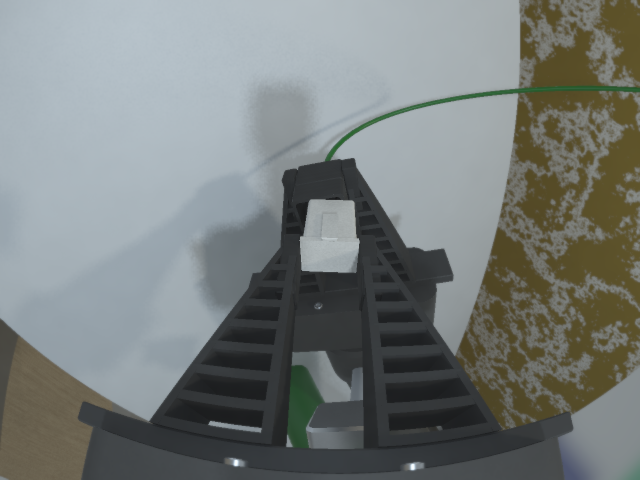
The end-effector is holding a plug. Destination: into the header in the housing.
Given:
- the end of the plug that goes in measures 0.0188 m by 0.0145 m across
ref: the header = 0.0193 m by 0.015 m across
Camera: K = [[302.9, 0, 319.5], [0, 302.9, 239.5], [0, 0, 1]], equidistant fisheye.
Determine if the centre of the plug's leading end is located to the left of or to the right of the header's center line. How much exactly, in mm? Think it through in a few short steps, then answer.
Leading end at (331, 213), header at (321, 213)
Gap along the axis ≈ 0.8 mm
Pushed straight in, it lands at (331, 212)
Its miss has a component of 10.1 px to the right
Scale that way ≈ 2.34 px/mm
Offset = 10.1 / 2.34 = 4.3 mm
Final answer: 4.3 mm right

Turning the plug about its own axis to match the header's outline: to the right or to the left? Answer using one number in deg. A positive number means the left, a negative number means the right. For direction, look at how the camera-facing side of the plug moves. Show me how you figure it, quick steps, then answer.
Across its leading end, its midline runs from (309, 213) to (353, 214)
Matched to the header, that would run from (309, 217) to (353, 210)
So it's rolled about 12° to the right
Final answer: 12

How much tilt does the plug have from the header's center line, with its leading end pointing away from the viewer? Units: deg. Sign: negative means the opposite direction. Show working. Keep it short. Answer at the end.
Leading end at (331, 213)
20 mm back along its center line: (329, 244)
If it were straight, that would be at (330, 247)
The difference has a component of 2.6 px toward the viewer
At about 1.88 px/mm, that's 2.6 / 1.88 = 1.4 mm
Its back end leans asin(1.4 / 20) = 4° that way, so its leading end points away from the viewer
Final answer: 4

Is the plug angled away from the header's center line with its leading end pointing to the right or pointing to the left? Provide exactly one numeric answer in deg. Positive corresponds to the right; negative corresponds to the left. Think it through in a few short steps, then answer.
Leading end at (331, 213)
20 mm back along its center line: (329, 244)
If it were straight, that would be at (330, 247)
The difference has a component of 1.2 px to the left
At about 2.67 px/mm, that's 1.2 / 2.67 = 0.4 mm
Its back end leans asin(0.4 / 20) = 1° that way, so its leading end points to the right
Final answer: 1

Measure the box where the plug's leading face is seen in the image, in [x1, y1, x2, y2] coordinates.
[308, 198, 354, 228]

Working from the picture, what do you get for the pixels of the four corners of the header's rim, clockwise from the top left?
(294, 203), (340, 196), (346, 223), (304, 229)

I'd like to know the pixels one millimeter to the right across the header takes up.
2.3

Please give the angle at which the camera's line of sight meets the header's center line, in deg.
39

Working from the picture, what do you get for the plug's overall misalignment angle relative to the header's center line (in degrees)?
4
